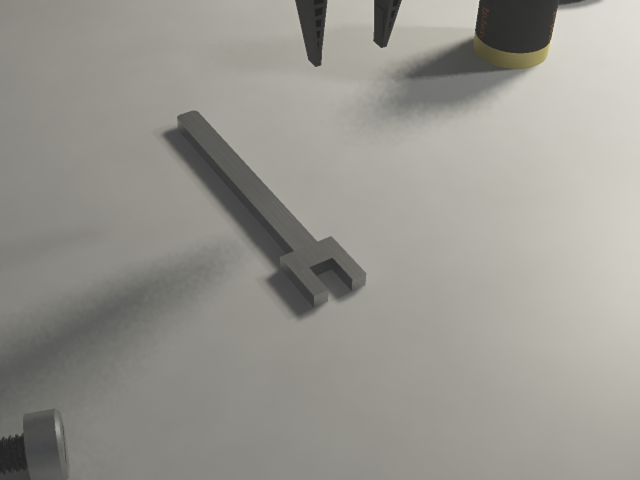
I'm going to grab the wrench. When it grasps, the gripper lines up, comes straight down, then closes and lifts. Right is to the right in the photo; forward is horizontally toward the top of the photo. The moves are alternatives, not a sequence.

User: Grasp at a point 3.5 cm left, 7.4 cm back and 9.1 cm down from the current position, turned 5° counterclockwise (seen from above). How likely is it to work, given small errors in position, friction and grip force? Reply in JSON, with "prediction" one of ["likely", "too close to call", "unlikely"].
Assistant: {"prediction": "too close to call"}

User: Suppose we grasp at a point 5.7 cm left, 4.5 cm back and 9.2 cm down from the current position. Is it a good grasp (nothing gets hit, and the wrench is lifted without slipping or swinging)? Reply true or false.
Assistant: true

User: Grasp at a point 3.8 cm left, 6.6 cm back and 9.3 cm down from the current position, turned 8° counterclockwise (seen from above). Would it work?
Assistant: Yes.

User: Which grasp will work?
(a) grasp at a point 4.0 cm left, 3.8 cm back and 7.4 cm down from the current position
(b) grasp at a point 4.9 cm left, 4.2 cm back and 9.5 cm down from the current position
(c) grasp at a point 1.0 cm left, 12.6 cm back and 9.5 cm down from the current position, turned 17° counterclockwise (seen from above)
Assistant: (b)

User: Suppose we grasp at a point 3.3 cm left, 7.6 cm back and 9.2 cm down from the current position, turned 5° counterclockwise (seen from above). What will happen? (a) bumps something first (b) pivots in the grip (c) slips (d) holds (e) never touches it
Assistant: d

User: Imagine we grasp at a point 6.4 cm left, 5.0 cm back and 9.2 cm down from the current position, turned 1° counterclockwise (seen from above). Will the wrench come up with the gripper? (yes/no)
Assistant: yes

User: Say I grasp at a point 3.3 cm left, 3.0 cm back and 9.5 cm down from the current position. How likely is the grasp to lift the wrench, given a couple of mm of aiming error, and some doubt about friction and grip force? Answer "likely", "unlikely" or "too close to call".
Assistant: unlikely

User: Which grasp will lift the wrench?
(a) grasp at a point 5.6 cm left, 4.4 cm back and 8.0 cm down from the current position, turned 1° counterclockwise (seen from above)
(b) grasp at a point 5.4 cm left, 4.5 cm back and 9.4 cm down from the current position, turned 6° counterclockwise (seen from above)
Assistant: (b)

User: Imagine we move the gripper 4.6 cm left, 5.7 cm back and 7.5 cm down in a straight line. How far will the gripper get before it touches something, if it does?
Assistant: All the way

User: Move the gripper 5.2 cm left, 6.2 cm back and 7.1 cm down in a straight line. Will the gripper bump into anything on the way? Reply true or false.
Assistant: false

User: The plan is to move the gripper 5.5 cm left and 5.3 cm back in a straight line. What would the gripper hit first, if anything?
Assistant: Nothing
